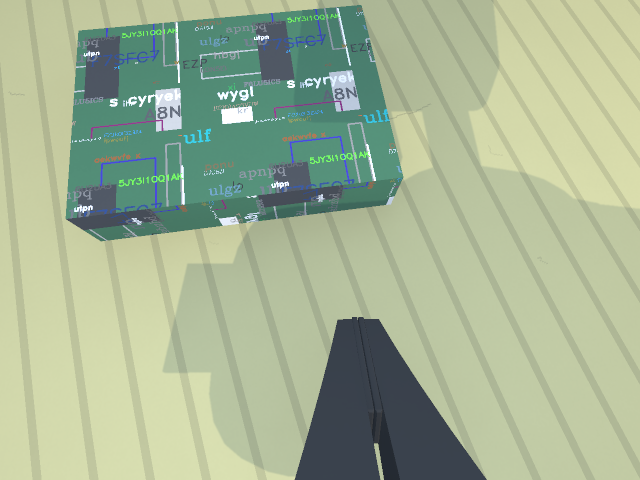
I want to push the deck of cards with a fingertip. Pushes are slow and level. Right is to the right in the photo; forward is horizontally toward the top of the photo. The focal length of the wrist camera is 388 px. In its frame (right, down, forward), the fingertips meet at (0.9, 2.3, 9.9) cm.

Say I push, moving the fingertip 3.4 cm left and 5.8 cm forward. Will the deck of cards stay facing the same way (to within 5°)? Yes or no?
Yes

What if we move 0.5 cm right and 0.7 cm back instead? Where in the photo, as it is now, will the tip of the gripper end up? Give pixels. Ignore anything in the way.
(379, 359)
